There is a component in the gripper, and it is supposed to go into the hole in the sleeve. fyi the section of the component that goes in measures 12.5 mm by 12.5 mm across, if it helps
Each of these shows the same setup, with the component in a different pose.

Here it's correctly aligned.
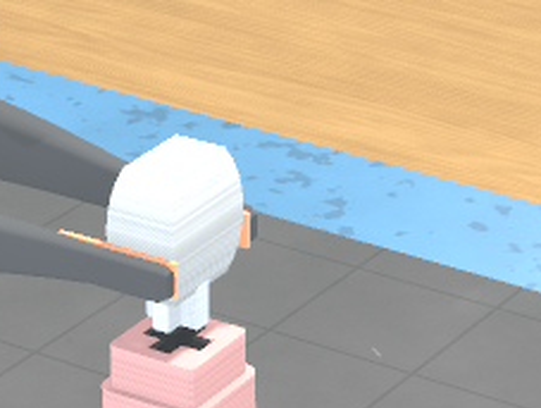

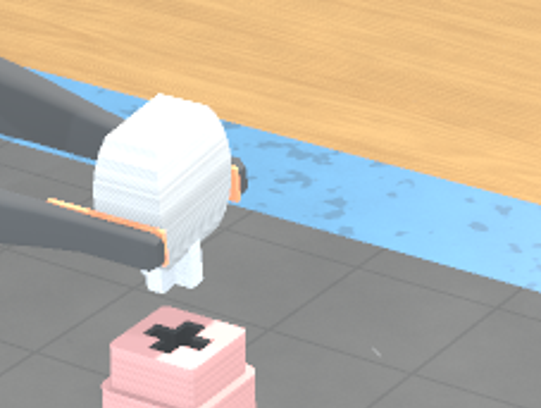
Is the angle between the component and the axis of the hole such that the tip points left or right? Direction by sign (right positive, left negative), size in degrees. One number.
+4
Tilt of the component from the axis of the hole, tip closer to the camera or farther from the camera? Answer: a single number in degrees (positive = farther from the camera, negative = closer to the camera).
+6
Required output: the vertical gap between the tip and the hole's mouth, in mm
12.3 mm

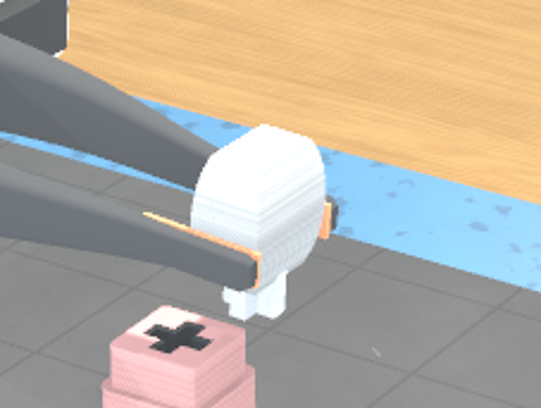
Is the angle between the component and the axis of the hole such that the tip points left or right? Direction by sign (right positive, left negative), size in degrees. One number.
-3
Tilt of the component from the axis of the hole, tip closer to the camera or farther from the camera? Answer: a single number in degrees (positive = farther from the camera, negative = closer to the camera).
+1
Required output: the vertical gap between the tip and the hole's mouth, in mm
4.4 mm

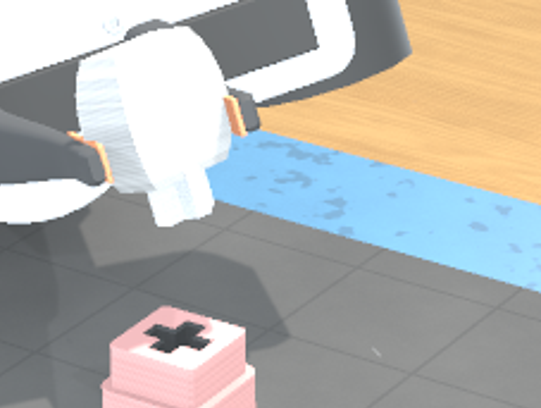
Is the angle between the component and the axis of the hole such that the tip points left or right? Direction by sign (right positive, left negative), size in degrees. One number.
+16
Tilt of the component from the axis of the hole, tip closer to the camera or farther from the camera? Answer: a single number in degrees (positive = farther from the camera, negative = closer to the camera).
-14
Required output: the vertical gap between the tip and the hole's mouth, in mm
25.0 mm

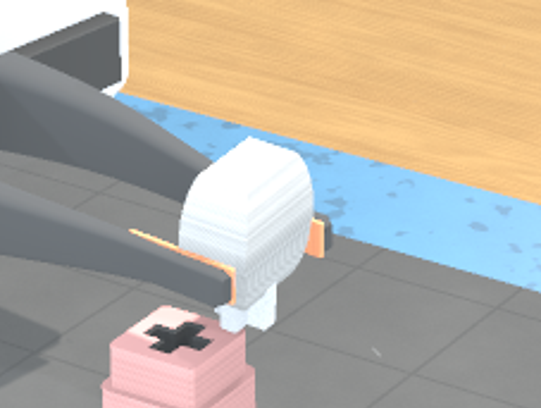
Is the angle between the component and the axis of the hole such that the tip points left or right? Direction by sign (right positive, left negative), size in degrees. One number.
-1
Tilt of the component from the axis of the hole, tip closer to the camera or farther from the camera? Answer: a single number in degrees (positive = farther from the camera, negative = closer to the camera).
+5
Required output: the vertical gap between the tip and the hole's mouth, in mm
2.0 mm

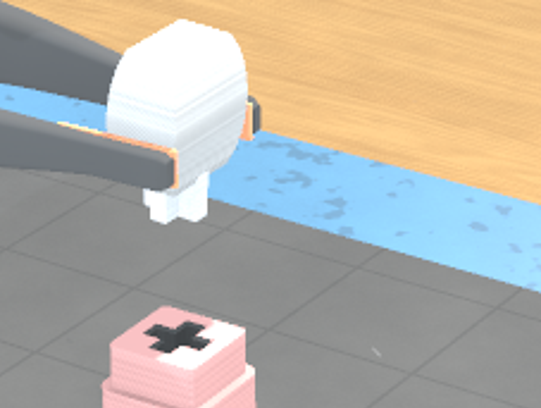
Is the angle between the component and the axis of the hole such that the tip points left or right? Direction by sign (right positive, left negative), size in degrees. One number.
-2
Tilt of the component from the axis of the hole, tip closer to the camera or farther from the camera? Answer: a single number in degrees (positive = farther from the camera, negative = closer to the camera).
+2
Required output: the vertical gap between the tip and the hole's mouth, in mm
27.9 mm

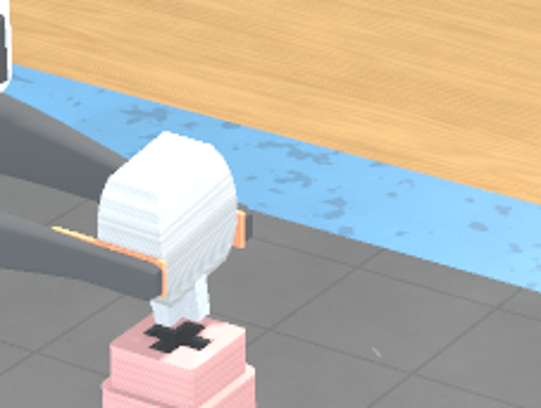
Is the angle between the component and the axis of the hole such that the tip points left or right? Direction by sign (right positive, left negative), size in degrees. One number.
+5
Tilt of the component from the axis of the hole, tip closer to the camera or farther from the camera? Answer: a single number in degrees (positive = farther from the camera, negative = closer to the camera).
+8
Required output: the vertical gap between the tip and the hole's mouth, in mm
4.0 mm

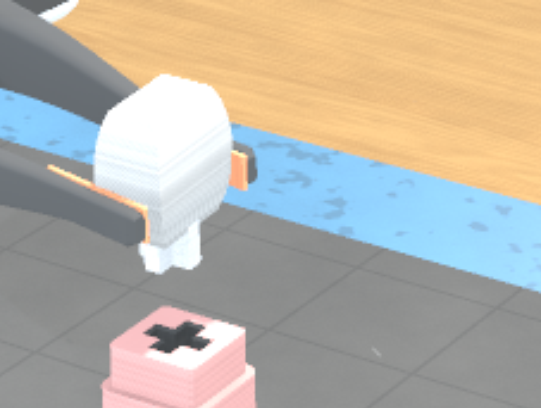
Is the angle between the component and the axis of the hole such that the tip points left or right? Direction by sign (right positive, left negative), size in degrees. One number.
+2
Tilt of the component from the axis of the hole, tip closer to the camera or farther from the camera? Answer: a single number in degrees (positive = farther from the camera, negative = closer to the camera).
+3
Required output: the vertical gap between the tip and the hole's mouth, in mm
14.7 mm
